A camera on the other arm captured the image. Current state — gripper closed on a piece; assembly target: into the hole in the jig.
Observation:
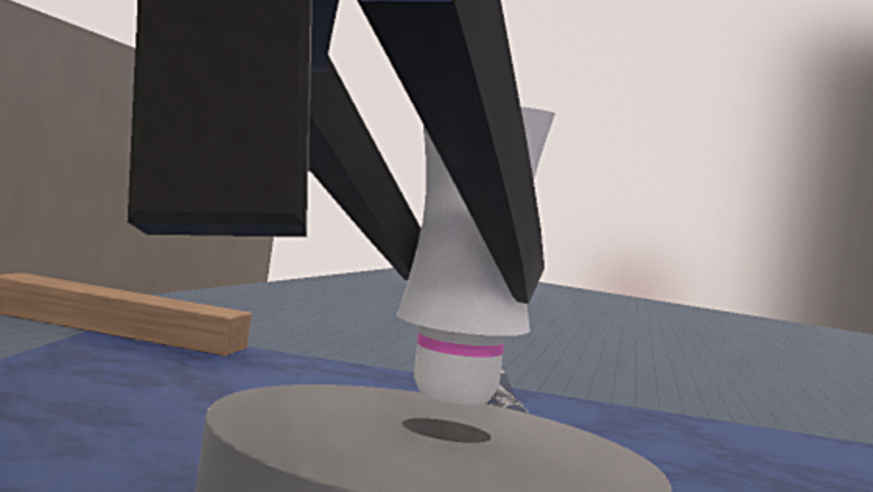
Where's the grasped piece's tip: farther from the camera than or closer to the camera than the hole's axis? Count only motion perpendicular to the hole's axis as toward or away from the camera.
closer

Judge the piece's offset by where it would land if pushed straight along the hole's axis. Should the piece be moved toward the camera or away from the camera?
away from the camera

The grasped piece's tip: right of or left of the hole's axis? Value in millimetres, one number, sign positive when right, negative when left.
0.7

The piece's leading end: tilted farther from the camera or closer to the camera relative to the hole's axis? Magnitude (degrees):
farther, 3°

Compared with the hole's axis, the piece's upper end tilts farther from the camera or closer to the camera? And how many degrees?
closer, 3°

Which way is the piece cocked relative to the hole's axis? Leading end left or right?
right

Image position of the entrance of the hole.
(446, 430)

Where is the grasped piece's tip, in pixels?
(454, 394)

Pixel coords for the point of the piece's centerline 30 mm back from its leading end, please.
(469, 268)

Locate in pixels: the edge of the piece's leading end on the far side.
(455, 386)

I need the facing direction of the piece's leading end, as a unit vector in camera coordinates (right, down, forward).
[-0.11, 0.99, 0.07]

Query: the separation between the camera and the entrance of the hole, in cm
23.8 cm

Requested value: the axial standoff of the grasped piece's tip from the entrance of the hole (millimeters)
9.6 mm

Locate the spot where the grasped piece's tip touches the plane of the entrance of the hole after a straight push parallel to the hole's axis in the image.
(448, 435)
